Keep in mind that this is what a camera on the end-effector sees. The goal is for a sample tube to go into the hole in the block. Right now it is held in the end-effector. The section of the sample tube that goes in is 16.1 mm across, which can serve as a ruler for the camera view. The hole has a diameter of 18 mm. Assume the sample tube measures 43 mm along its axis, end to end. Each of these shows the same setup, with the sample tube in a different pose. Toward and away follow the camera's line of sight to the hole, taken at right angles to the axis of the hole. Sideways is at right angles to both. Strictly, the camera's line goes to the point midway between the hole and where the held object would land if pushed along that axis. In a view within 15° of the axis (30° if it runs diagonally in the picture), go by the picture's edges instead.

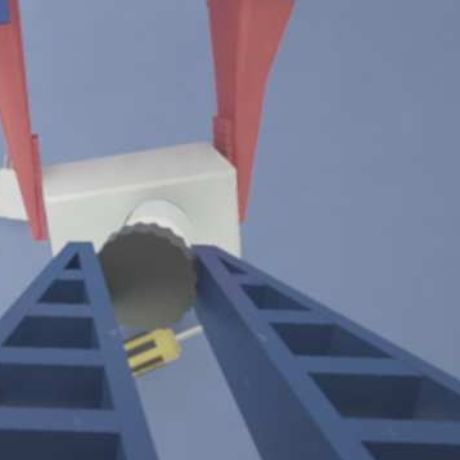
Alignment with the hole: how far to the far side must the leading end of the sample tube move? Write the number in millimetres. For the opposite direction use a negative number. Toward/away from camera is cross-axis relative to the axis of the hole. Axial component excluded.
+3
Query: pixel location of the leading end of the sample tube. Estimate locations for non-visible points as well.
[159, 230]
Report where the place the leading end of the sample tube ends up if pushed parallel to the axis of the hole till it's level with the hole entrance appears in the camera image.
[155, 222]

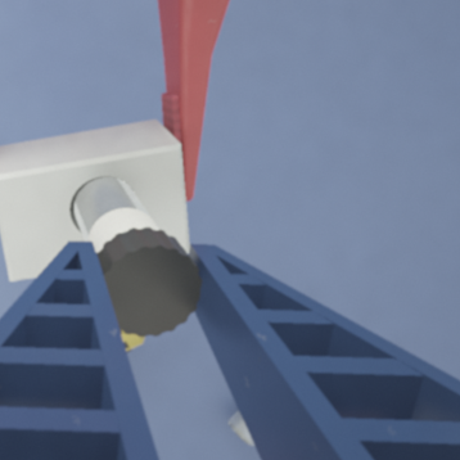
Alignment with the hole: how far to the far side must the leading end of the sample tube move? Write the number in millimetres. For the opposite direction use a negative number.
+2
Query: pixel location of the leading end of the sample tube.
[104, 204]
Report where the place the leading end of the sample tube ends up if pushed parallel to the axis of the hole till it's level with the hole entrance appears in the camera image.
[102, 201]

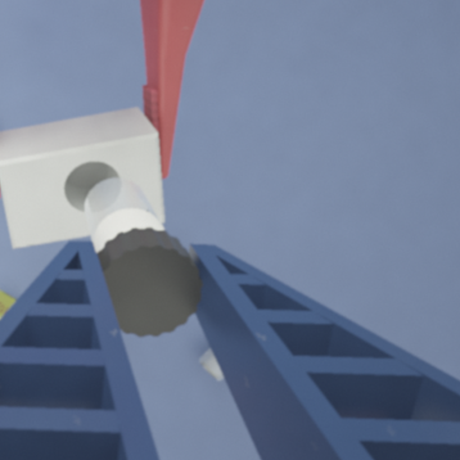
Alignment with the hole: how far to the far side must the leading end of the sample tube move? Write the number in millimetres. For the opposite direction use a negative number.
+9
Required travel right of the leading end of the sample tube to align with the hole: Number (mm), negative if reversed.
-4
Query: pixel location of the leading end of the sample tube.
[115, 205]
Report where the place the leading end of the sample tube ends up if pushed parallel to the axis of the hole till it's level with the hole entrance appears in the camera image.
[94, 159]

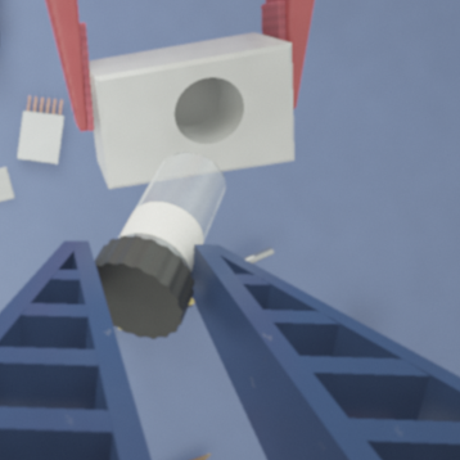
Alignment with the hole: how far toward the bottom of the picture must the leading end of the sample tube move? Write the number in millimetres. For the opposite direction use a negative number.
-13
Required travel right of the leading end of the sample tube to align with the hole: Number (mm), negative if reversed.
+7
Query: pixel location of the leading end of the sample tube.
[192, 177]
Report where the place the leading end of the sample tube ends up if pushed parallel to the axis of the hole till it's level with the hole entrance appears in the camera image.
[176, 157]

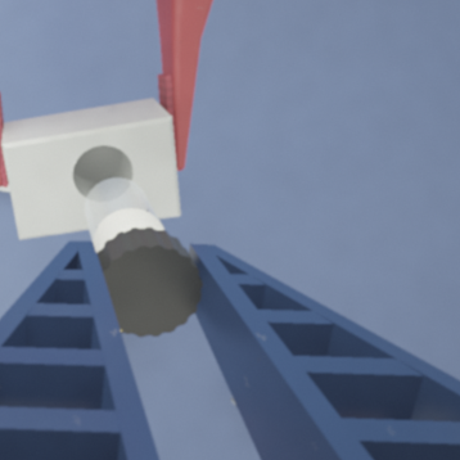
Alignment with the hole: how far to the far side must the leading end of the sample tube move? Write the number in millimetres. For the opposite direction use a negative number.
0
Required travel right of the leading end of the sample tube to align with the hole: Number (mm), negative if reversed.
0
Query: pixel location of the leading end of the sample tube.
[115, 205]
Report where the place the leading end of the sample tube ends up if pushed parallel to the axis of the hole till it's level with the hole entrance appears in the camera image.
[102, 174]
